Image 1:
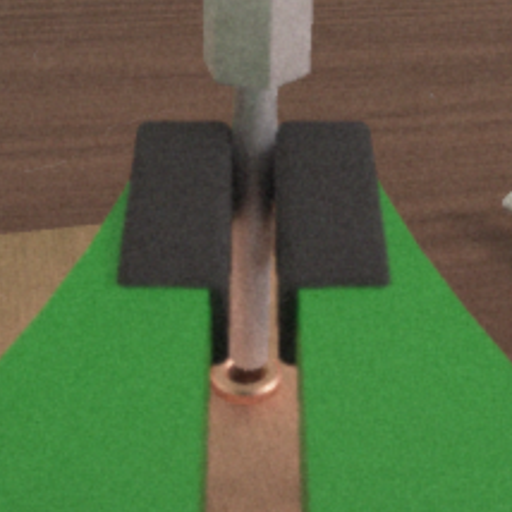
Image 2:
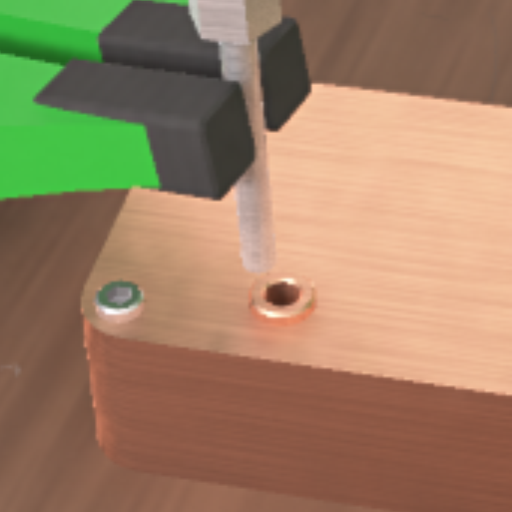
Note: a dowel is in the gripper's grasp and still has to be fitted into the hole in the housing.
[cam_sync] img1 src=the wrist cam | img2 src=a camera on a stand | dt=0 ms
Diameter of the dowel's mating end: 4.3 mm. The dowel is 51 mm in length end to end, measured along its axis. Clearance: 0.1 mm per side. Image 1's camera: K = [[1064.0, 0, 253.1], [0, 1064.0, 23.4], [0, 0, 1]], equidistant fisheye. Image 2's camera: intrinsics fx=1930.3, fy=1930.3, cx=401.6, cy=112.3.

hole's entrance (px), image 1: (245, 370)
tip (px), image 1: (248, 358)
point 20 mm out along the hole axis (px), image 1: (244, 230)
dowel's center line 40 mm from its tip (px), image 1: (256, 38)
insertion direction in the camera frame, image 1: [0.00, 0.93, 0.37]
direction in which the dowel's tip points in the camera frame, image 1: [-0.02, 0.92, 0.40]
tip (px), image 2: (259, 262)
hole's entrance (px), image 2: (282, 292)
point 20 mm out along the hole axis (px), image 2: (277, 168)
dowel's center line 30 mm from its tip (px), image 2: (240, 68)
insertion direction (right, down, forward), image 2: [-0.01, 0.79, 0.61]
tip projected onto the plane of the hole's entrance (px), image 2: (261, 287)
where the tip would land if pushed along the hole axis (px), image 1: (249, 385)

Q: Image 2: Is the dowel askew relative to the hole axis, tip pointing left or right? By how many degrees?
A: right, 2.1 degrees

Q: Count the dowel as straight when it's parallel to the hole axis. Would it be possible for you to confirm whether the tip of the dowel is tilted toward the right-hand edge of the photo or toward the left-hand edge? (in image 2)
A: It is tilted toward the right-hand edge.

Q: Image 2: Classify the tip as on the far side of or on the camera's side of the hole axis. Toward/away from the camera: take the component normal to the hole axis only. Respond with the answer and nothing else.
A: far side

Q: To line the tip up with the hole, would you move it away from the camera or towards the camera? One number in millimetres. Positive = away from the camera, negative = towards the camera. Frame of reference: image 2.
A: -1.0
